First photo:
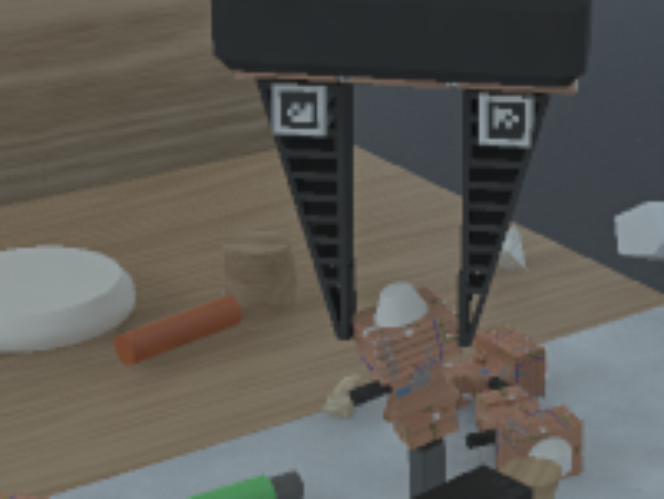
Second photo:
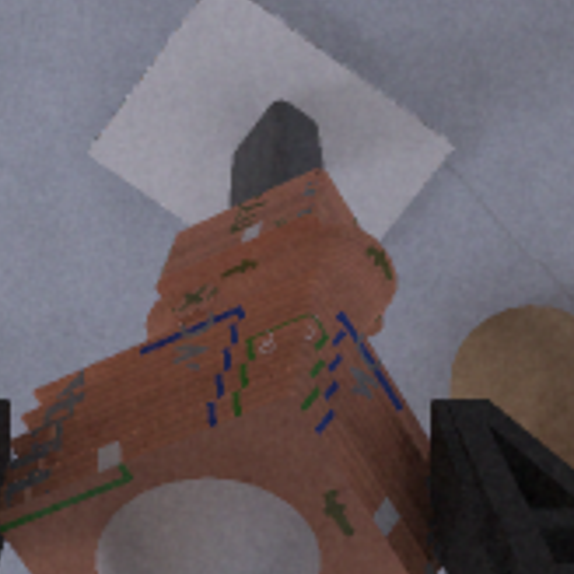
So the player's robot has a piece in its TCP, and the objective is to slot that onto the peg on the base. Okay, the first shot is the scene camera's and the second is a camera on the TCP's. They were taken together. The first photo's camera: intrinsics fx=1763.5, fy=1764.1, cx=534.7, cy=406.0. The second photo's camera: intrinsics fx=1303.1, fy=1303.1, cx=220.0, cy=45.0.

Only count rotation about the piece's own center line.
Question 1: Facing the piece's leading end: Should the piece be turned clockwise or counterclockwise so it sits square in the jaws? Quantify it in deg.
counterclockwise, 31°
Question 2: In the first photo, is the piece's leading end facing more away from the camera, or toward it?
away
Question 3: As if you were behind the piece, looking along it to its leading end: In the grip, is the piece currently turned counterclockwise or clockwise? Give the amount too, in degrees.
counterclockwise, 31°
